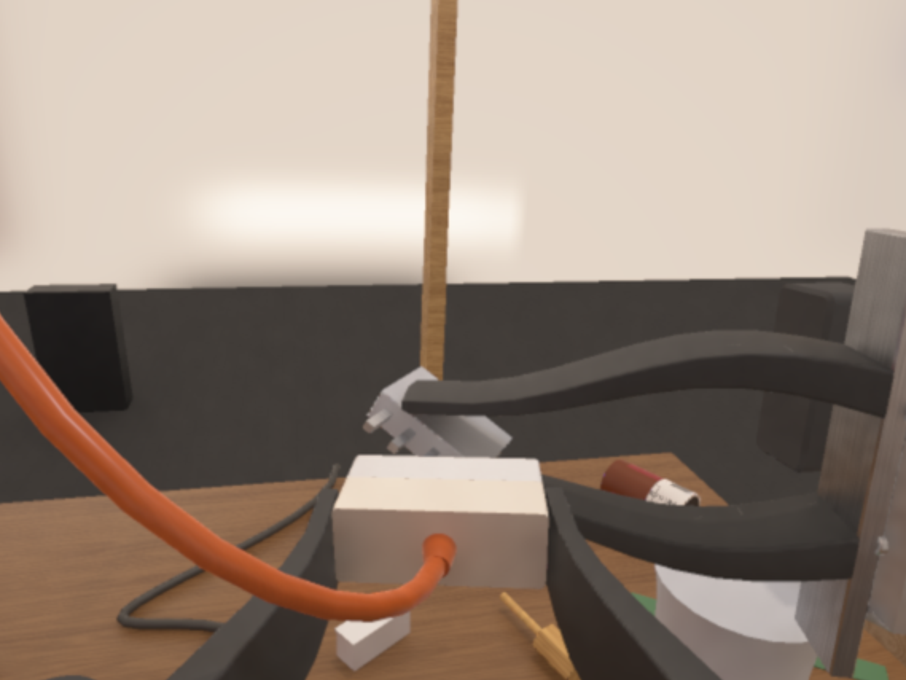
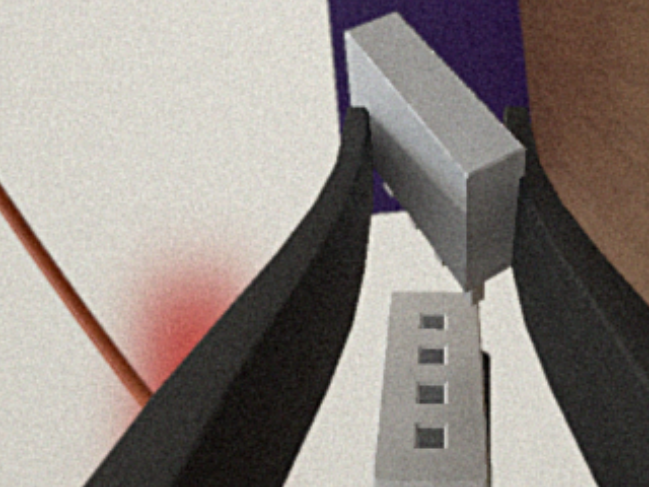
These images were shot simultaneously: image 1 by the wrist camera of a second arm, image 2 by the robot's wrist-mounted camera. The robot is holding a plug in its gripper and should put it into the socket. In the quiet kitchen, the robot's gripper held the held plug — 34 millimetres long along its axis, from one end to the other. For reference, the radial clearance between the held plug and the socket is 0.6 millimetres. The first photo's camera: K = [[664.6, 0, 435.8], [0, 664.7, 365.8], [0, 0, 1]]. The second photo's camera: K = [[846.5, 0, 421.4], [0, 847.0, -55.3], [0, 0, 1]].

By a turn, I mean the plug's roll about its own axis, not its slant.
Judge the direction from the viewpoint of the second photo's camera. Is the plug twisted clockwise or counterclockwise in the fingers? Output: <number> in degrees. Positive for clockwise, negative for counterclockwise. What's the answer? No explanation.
-32

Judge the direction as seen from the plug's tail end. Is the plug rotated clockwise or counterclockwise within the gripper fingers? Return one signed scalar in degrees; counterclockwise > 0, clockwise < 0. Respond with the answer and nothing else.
32

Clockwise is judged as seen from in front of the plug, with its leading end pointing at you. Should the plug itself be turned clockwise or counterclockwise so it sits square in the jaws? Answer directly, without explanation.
Counterclockwise

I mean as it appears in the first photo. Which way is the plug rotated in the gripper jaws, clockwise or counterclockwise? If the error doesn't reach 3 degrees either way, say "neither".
Clockwise
